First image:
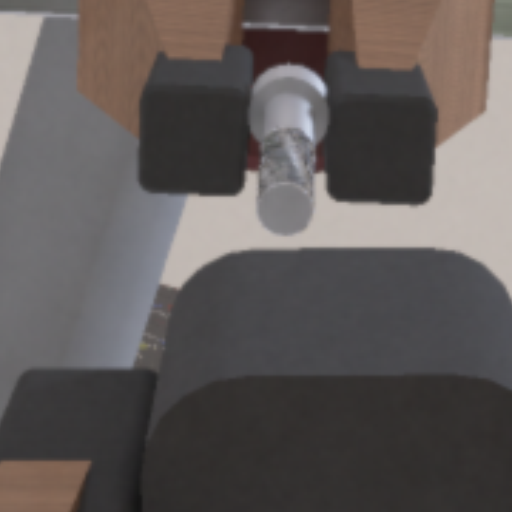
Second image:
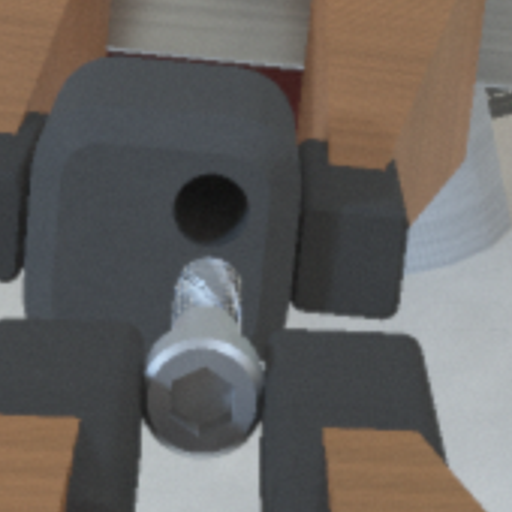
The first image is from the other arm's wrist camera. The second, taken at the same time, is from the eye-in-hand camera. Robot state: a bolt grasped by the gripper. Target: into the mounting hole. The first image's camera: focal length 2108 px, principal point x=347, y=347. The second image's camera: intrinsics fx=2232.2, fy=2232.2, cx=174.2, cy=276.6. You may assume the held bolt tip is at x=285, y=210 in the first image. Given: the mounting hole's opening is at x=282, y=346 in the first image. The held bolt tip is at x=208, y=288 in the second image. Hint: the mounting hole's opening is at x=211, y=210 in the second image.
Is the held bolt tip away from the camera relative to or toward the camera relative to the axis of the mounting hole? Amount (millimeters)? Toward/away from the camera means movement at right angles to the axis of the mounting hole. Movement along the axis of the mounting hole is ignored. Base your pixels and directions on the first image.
toward, 1.1 mm

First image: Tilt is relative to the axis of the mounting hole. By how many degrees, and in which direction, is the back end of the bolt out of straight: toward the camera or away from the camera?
3.4°, toward the camera

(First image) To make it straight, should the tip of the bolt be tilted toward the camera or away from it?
The tip should be tilted 3.4° toward the camera.
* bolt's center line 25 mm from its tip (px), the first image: x=289, y=104
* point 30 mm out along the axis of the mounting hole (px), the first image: x=286, y=203
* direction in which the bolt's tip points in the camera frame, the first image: [0.01, 0.39, -0.92]
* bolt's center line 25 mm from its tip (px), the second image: x=202, y=397
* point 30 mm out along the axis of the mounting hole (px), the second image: x=205, y=334
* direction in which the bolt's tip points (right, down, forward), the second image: [0.03, -0.21, 0.98]
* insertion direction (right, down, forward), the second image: [0.03, -0.27, 0.96]
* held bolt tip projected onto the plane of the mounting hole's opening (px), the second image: x=212, y=195
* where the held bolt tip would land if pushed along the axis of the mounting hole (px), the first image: x=281, y=327
